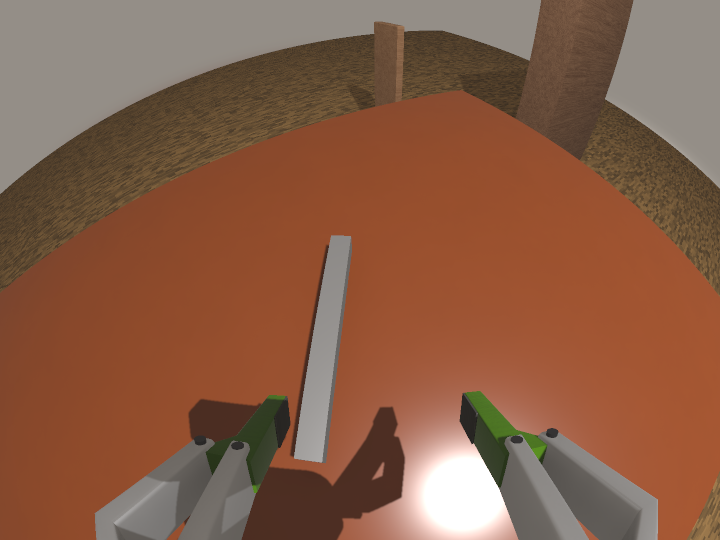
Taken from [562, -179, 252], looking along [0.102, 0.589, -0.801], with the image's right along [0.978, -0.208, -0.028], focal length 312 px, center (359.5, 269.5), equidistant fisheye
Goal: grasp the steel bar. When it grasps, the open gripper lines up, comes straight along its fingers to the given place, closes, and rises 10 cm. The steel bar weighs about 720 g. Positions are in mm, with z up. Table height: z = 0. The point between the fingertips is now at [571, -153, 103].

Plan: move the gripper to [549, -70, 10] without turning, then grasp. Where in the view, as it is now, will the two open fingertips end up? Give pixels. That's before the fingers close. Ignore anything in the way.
[278, 342] and [375, 343]

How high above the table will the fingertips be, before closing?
10 mm

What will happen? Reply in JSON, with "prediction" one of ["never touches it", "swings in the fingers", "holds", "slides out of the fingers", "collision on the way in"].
{"prediction": "holds"}
